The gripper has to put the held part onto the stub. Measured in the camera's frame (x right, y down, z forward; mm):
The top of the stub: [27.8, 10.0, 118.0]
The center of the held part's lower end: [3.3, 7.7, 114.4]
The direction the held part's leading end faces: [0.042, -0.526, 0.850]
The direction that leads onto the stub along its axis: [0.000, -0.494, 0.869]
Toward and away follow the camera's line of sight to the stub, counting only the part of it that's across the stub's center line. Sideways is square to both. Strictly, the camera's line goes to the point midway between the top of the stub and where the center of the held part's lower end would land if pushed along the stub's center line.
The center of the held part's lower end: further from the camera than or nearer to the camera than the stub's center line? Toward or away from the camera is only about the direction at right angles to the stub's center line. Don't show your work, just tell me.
nearer

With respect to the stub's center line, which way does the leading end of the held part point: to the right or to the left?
right

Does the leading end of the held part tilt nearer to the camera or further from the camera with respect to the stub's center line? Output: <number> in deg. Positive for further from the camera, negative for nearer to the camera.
-2

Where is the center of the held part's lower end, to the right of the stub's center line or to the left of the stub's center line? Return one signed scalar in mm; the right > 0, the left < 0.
-23.0
